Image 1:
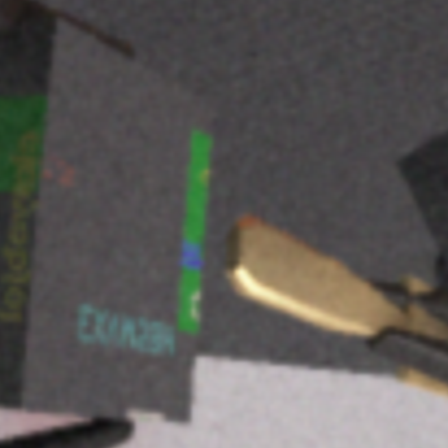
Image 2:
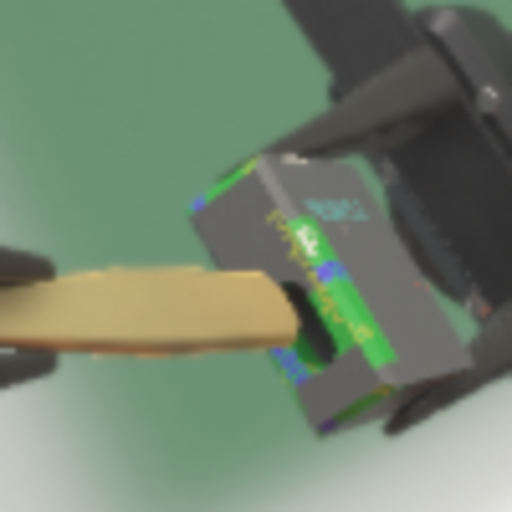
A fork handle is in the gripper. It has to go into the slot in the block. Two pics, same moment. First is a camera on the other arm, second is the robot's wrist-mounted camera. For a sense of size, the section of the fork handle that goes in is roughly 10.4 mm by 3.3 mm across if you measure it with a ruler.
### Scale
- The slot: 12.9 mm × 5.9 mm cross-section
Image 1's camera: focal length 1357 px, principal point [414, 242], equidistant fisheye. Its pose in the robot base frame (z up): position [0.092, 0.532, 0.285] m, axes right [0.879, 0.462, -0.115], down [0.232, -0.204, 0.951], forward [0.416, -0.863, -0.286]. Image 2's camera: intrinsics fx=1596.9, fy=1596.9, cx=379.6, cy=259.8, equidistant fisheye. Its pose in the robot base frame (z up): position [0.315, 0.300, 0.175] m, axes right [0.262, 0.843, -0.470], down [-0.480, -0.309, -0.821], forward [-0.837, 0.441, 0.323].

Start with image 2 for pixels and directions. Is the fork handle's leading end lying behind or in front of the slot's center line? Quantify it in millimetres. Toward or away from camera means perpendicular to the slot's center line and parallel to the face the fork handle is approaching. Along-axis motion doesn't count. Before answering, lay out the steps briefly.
Image 2: leading end at [283, 309], slot at [302, 325]
Image 1: leading end at [233, 248], slot at [156, 225]
Let g be the gap along the axis, d the offset away from image 2's camera, and s the offset downward in image 2
s ≈ -2.4 mm
In image 2 it looks 2.1 mm out along the axis: 0.39 g + 0.92 d + 0.01 s = 2.1
In image 1 it looks 10.1 mm out along the axis: 0.5 g - 0.63 d - 0.59 s = 10.1
Solving: g = 13.2 mm, d = -3.3 mm
Answer: in front, 3.3 mm
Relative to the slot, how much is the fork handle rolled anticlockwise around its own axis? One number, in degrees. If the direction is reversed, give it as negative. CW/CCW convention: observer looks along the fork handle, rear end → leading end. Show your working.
Across its leading end, its midline runs from [272, 287] to [295, 330]
Matched to the slot, that would run from [271, 287] to [296, 330]
So it's rolled about 1° clockwise
Answer: -1
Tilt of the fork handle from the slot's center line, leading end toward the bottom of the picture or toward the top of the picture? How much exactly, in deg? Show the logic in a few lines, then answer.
Leading end at [283, 309]
50 mm back along its center line: [65, 315]
If it were straight, that would be at [76, 331]
The difference has a component of 17.8 px toward the top of the picture
At about 10.36 px/mm, that's 17.8 / 10.36 = 1.7 mm
Its rear end leans asin(1.7 / 50) = 2° that way, so its leading end points toward the bottom of the picture
Answer: down, 2°
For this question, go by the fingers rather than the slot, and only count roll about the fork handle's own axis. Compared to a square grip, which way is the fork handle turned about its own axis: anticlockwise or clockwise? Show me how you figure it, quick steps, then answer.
Across its leading end, its midline runs from [272, 287] to [295, 330]
Square in the fingers, that would run from [283, 284] to [284, 334]
So it's rolled about 29° anticlockwise
Answer: anticlockwise
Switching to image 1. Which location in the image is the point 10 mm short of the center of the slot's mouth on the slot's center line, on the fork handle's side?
[194, 238]
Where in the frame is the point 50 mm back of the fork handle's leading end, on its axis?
[363, 309]
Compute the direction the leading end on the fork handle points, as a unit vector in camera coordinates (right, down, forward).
[-0.29, -0.20, -0.94]
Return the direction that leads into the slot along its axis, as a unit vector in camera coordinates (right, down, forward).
[-0.29, -0.16, -0.94]
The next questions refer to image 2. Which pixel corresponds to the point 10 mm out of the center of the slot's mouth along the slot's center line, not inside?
[272, 330]
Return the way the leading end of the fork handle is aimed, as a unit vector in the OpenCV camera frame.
[0.37, 0.02, 0.93]
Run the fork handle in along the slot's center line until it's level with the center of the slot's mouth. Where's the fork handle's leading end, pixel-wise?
[323, 304]
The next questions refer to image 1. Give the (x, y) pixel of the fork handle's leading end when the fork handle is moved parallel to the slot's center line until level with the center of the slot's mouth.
[186, 231]
